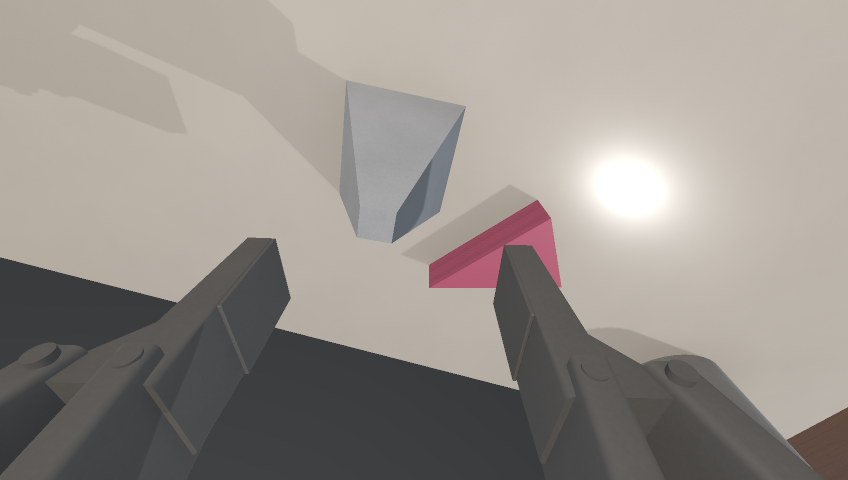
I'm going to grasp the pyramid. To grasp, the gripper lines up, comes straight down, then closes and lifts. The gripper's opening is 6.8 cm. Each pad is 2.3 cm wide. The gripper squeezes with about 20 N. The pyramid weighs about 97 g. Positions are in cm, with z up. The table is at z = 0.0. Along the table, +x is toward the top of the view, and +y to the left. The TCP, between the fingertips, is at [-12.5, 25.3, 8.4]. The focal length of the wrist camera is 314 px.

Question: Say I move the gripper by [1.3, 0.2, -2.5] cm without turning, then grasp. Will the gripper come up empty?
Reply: No.

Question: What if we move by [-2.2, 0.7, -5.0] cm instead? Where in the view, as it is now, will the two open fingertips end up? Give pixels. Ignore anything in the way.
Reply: [320, 245] and [458, 249]

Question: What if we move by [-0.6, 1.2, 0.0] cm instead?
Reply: [253, 285] and [460, 290]

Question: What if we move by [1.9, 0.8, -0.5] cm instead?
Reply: [250, 208] and [476, 214]

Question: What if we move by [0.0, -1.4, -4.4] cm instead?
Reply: [354, 209] and [510, 214]
